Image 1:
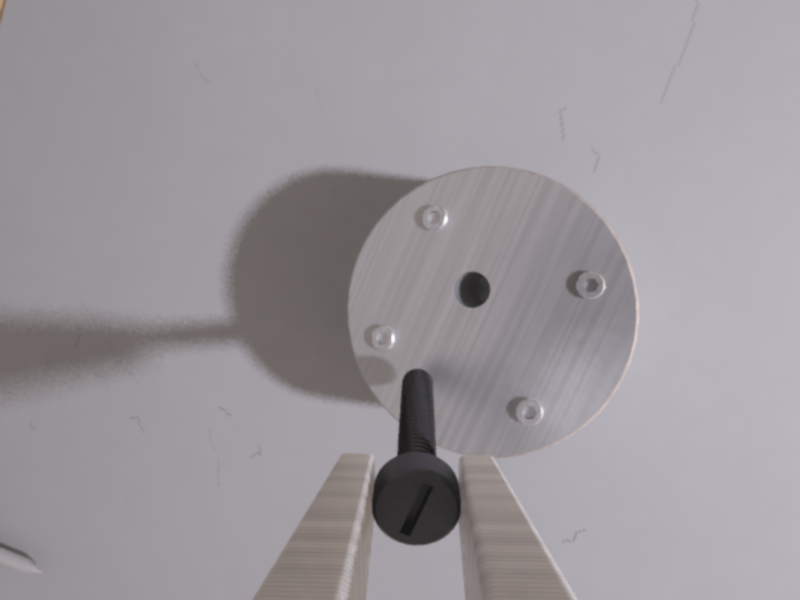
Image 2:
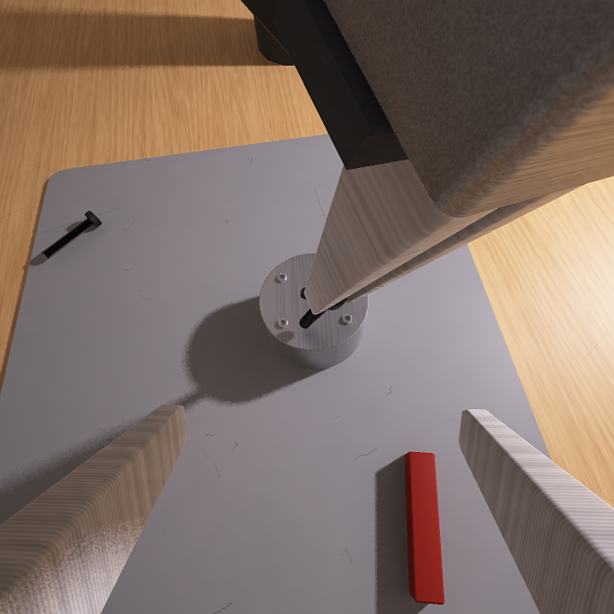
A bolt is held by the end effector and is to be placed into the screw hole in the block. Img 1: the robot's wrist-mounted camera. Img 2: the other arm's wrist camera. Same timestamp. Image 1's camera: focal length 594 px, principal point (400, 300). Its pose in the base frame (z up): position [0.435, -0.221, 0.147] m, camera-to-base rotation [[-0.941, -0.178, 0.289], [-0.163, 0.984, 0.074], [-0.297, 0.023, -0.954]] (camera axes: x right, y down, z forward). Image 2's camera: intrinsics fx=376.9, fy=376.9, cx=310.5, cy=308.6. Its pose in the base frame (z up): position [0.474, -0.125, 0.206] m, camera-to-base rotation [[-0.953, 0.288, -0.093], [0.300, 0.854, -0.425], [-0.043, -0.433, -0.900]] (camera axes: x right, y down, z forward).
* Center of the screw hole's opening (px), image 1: (472, 289)
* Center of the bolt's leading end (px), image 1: (417, 382)
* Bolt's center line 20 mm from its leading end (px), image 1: (416, 432)
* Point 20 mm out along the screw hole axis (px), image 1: (450, 290)
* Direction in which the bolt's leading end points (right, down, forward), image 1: [0.03, -0.26, 0.96]
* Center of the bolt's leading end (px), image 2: (304, 323)
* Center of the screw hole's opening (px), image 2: (306, 293)
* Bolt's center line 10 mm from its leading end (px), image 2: (311, 316)
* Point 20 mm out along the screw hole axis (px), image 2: (303, 273)
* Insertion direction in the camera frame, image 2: [0.04, 0.43, 0.90]
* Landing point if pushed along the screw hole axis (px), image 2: (305, 328)
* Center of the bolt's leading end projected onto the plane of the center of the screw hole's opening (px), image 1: (426, 377)
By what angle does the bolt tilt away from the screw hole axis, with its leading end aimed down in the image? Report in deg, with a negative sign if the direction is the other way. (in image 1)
-14
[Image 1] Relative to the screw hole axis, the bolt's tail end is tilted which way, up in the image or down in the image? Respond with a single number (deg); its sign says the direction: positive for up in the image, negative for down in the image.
-14
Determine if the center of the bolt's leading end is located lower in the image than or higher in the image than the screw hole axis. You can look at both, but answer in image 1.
Lower
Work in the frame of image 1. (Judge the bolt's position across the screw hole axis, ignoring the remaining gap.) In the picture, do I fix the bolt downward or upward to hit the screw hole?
Fix it upward in the picture.
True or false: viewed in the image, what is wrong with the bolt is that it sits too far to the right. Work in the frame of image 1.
False
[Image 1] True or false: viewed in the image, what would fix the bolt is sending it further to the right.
True
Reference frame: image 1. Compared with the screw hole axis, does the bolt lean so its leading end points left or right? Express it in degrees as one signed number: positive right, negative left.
-15
